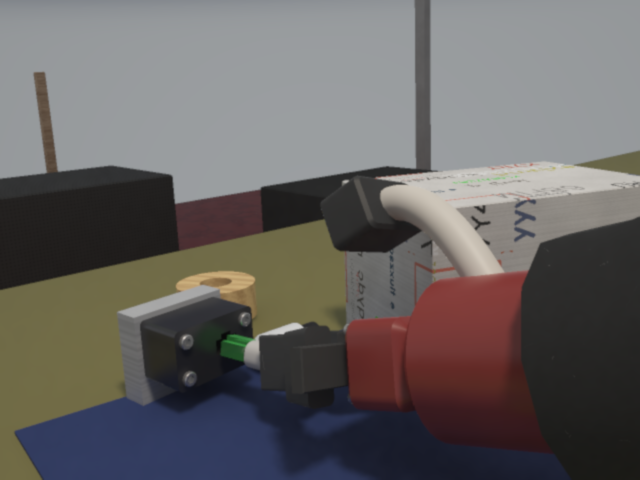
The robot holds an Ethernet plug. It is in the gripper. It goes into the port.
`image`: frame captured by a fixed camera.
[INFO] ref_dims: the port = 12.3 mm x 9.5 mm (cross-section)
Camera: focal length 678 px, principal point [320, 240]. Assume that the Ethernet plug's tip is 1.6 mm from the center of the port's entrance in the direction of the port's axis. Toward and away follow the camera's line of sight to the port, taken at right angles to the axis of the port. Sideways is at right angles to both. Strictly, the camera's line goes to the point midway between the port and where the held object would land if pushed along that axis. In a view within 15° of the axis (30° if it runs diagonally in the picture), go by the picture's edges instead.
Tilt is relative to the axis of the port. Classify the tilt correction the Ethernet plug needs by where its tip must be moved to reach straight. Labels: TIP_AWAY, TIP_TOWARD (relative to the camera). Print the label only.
TIP_AWAY
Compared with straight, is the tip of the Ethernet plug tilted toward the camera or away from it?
The tip is tilted 4° toward the camera.
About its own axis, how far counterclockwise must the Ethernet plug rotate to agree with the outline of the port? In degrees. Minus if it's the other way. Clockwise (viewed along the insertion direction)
+14
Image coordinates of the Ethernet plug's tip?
[229, 346]
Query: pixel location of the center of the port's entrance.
[226, 344]
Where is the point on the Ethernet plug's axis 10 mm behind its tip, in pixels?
[245, 350]
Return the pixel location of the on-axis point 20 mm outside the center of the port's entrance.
[256, 354]
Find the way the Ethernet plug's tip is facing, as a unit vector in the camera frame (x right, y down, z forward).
[-0.81, -0.10, 0.57]
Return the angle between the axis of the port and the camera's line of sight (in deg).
44
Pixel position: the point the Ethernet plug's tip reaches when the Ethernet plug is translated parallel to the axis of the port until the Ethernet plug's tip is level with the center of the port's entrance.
[227, 345]
